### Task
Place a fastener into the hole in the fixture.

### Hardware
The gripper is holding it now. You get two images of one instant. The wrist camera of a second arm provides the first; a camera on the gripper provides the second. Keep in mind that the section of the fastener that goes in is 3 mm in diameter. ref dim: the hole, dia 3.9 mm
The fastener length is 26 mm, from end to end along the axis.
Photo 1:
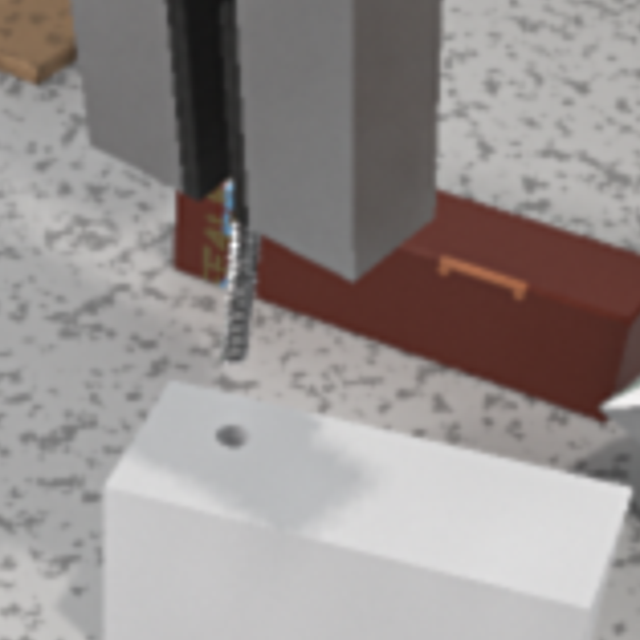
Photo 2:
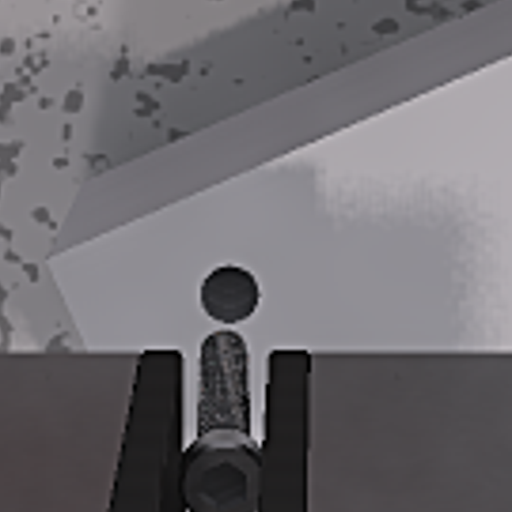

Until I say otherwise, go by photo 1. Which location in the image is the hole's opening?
(233, 436)
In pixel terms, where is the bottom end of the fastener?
(233, 357)
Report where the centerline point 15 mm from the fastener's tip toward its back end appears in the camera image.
(246, 237)
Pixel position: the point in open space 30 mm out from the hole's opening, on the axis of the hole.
(250, 196)
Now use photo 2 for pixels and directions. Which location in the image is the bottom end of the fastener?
(223, 351)
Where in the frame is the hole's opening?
(229, 294)
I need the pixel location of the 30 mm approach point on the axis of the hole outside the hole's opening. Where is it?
(211, 433)
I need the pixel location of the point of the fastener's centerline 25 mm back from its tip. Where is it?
(223, 482)
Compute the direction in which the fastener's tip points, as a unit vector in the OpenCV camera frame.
[-0.05, -0.05, 1.00]
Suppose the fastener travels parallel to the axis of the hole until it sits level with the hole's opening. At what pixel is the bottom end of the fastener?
(229, 306)
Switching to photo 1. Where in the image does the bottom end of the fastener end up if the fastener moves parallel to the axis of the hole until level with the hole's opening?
(228, 439)
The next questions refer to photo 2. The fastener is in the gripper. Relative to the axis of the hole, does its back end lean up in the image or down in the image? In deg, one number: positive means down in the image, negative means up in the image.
0
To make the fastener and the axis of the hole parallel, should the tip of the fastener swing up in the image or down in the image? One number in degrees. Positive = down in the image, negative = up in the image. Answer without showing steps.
0
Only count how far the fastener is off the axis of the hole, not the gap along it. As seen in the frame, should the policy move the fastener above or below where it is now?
Above
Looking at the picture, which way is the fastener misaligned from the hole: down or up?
Down
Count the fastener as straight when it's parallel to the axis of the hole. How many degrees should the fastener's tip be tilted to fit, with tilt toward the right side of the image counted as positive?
2°
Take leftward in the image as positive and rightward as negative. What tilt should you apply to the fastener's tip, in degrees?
-2°
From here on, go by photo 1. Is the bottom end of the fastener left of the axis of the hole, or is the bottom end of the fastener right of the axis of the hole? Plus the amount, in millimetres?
Left, 1 mm
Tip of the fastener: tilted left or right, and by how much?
Left by 2°
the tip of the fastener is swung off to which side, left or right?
left
